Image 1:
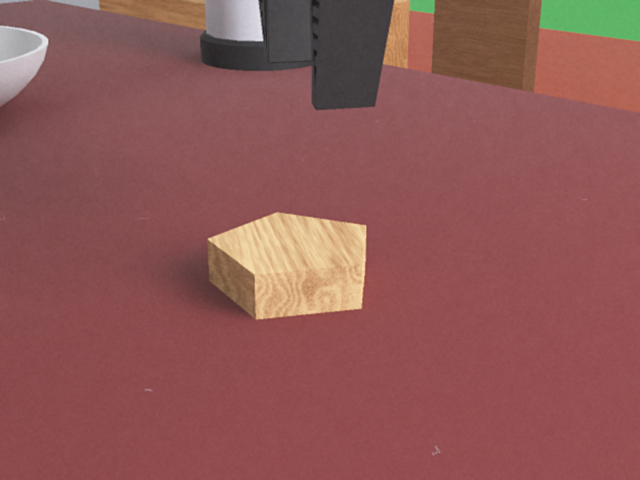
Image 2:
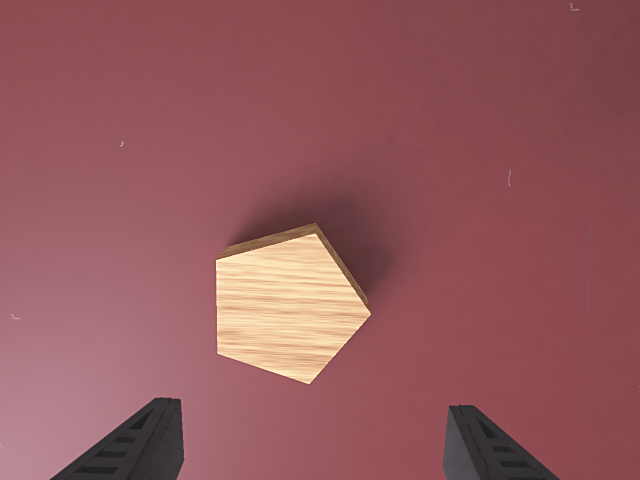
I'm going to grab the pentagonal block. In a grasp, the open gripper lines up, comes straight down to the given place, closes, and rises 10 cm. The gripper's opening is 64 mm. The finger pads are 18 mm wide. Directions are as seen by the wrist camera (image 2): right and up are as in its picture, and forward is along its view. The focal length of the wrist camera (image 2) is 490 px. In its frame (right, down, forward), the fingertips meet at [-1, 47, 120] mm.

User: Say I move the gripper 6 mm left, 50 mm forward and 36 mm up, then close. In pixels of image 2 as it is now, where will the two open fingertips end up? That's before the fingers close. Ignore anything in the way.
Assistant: [204, 268] and [389, 273]

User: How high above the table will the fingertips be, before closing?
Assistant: 9 mm

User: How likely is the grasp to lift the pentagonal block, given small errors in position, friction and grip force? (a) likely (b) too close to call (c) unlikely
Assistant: a

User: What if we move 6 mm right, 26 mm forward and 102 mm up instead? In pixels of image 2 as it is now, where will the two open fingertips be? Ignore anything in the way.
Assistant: [227, 54] and [441, 60]

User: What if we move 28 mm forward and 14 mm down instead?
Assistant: [209, 437] and [420, 443]

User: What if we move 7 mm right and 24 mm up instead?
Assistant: [212, 329] and [474, 336]
